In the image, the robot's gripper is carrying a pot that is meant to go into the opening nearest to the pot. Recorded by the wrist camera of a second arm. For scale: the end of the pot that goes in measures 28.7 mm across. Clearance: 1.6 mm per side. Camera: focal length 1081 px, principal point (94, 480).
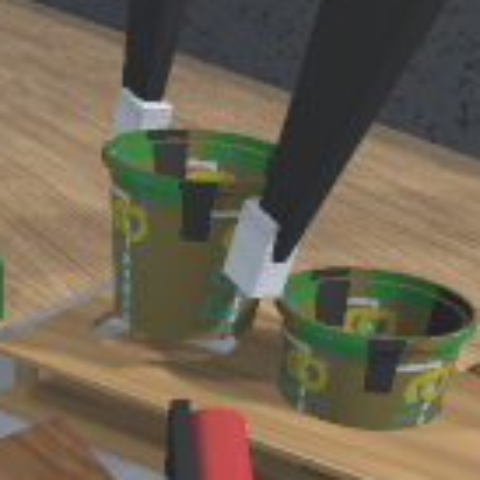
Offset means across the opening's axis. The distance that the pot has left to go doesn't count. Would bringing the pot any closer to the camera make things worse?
Yes

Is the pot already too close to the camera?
Yes

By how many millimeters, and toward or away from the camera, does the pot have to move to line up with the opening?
11.6 mm away from the camera.

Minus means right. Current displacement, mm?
-3.7 mm
